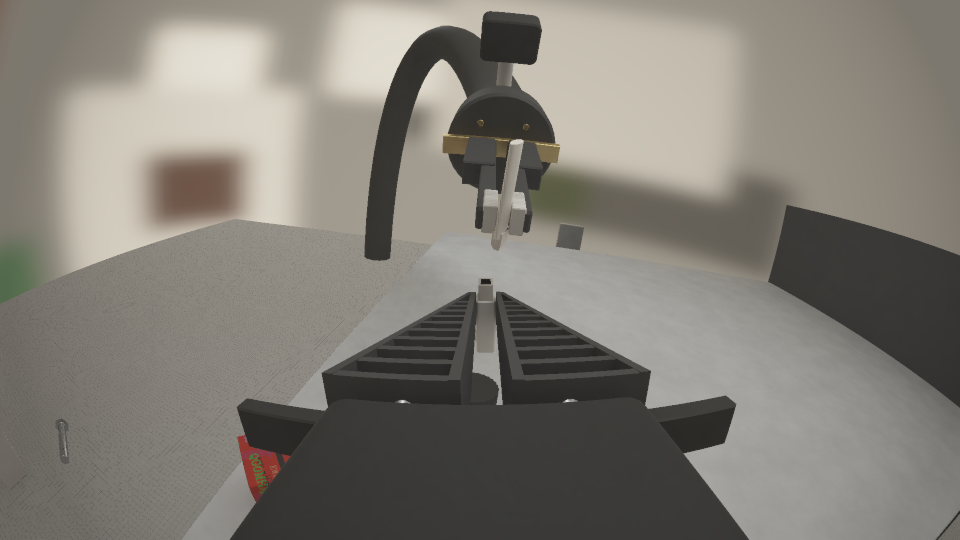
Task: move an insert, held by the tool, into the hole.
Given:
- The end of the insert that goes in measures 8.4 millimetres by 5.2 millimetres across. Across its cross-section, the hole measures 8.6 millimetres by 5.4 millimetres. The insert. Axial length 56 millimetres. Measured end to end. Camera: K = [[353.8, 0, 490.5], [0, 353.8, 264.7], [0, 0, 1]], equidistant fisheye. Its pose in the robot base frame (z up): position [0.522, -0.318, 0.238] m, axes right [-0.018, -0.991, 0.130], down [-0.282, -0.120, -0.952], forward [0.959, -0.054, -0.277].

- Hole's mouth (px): (485, 281)
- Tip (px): (497, 248)
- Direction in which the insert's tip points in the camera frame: [-0.14, 0.81, 0.57]
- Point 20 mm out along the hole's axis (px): (485, 245)
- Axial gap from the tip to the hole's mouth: 20 mm
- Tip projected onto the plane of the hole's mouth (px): (497, 285)
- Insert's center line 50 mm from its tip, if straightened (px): (498, 148)
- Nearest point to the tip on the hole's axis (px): (485, 245)

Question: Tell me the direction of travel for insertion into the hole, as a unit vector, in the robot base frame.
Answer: [0.02, -0.13, -0.99]

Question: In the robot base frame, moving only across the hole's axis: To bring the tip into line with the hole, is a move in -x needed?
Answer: No

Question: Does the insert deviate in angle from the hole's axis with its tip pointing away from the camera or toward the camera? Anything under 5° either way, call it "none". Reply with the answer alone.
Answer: Away

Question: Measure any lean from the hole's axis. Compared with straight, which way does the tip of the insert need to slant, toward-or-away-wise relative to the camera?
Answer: Toward the camera

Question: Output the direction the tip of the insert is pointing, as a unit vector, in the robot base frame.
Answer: [0.32, 0.01, -0.95]

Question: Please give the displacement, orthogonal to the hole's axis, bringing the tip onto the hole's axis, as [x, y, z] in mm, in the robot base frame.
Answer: [6.6, 6.1, -0.6]

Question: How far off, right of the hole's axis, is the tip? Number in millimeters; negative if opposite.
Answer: 6

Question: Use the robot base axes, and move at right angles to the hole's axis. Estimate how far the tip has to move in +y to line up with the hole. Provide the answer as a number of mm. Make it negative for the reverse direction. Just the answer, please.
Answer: 6

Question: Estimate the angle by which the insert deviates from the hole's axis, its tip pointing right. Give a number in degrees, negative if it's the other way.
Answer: -8

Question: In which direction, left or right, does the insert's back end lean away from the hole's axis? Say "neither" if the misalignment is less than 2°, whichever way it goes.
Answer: Right

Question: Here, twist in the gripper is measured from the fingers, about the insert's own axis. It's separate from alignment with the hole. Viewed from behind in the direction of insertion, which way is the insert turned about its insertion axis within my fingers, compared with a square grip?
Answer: Clockwise

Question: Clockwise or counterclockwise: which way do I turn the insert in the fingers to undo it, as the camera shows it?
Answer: counterclockwise

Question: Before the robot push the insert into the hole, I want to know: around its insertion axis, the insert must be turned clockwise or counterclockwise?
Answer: Counterclockwise

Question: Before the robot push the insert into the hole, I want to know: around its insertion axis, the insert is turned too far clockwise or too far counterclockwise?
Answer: Too far clockwise

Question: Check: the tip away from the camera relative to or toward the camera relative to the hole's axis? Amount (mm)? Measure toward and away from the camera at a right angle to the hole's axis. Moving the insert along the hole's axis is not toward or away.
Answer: Toward, 6 mm

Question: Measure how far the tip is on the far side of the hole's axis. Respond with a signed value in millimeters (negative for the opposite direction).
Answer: -6

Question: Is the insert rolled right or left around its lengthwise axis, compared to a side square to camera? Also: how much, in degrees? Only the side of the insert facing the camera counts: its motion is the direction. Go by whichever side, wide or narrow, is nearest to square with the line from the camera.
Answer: Unclear from this view: probably between 23° left and 6° right. A closer look or another angle would help.
